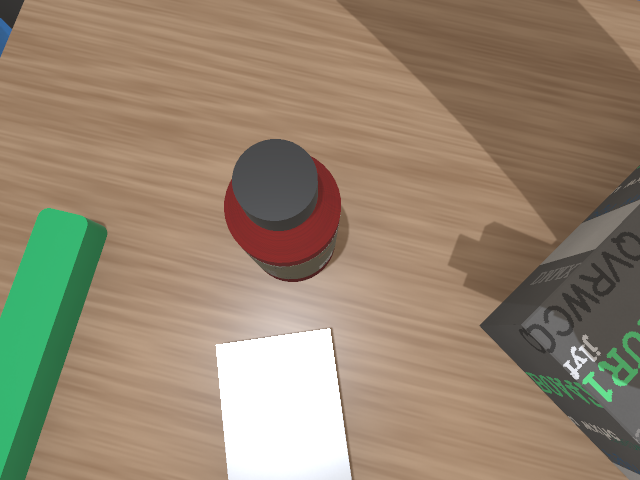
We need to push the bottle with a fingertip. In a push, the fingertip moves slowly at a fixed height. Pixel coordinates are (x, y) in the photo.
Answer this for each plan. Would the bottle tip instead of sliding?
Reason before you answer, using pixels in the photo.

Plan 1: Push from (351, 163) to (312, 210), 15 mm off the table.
Center of mass: (287, 221)
The push is 15 mm up, and the edge of the base is 23 mm past the center of mass.
Tipping takes table friction over about 1.5, and most tables have less.
Answer: No
